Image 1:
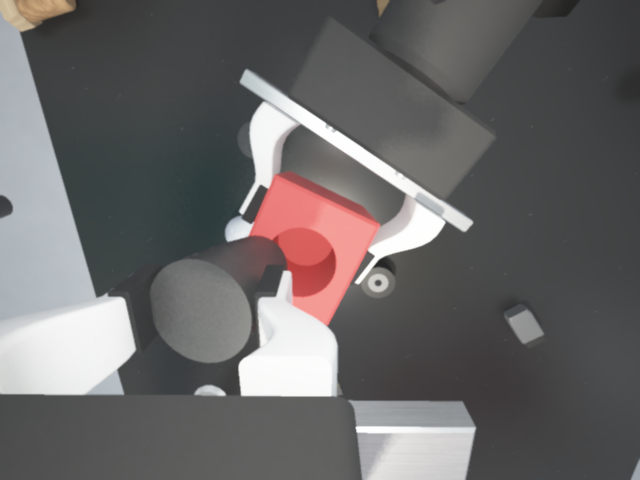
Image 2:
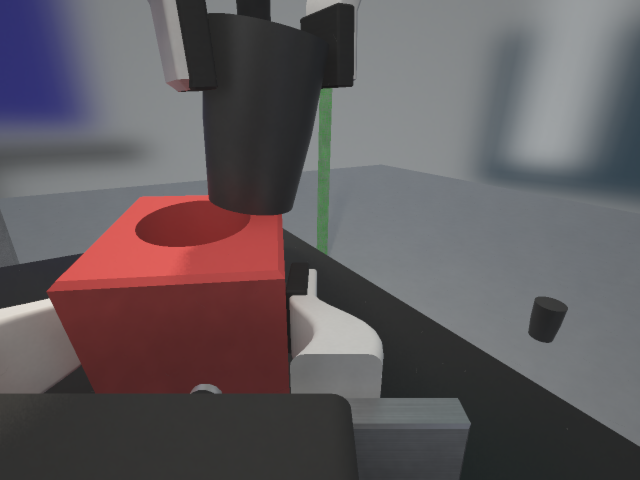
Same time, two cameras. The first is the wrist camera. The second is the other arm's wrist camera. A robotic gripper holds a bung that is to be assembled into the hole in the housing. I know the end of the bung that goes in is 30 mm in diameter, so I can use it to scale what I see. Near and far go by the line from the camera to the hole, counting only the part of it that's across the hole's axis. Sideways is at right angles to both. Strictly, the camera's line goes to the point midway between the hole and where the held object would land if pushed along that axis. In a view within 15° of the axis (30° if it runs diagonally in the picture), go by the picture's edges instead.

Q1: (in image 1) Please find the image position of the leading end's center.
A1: (258, 264)
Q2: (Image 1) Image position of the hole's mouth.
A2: (300, 263)
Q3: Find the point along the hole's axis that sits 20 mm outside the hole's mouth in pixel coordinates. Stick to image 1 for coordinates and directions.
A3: (296, 279)
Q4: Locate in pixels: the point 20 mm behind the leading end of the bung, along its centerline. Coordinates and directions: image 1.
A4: (237, 282)
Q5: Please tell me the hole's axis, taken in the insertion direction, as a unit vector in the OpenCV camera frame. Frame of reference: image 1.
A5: [0.01, -0.23, 0.97]
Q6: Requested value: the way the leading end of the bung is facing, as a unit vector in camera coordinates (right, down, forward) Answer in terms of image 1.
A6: [0.20, -0.23, 0.95]
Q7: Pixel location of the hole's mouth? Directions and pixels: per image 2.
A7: (195, 220)
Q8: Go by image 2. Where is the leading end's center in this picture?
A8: (251, 201)
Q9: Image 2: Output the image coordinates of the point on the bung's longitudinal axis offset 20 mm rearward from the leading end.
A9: (258, 133)
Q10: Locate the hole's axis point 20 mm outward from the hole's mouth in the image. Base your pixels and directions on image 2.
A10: (182, 149)
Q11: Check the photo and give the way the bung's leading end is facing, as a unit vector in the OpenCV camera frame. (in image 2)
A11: [-0.17, 0.91, 0.38]
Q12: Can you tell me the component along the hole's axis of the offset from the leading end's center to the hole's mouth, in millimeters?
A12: 2.5 mm
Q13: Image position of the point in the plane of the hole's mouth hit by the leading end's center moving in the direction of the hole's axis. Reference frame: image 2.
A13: (252, 208)
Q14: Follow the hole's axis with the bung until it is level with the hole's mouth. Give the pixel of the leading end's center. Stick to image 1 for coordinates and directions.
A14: (259, 263)
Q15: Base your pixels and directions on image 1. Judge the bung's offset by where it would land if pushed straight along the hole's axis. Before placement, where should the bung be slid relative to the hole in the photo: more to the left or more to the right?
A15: It should be slid more to the right.
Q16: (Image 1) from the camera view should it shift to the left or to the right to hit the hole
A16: to the right
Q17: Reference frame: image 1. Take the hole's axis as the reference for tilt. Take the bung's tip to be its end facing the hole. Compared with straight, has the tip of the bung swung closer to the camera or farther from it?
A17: closer
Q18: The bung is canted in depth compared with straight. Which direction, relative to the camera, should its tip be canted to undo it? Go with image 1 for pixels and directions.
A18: Away from the camera
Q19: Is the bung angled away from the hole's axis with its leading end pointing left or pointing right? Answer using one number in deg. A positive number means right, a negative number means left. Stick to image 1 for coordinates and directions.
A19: 9.5
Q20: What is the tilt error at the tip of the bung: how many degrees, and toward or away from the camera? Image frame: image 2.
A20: 3.2° toward the camera
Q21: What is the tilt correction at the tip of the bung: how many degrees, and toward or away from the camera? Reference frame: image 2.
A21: 3.2° away from the camera
